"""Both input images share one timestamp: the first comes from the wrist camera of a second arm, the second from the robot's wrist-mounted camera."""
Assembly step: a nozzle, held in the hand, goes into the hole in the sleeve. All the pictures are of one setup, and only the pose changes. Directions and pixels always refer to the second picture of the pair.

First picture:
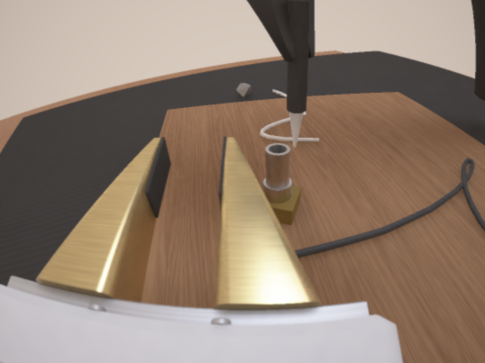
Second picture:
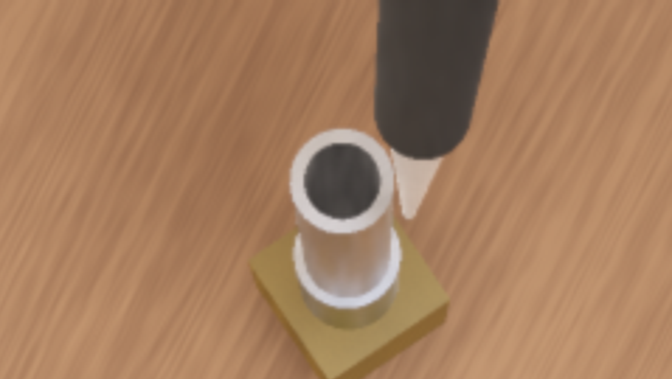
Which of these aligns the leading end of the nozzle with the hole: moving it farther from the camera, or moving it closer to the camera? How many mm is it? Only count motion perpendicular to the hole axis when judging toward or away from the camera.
farther, 5.5 mm

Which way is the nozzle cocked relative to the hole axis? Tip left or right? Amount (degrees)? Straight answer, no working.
left, 1 deg

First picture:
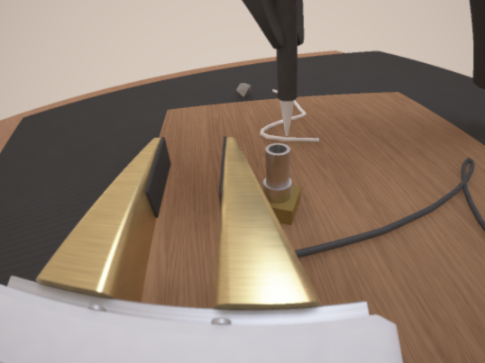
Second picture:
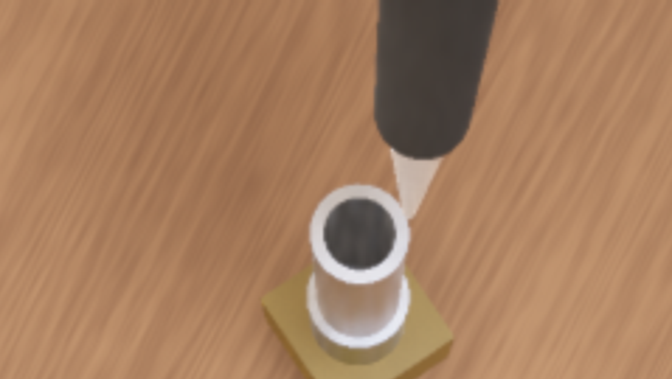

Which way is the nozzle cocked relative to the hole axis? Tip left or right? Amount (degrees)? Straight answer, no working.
0 deg
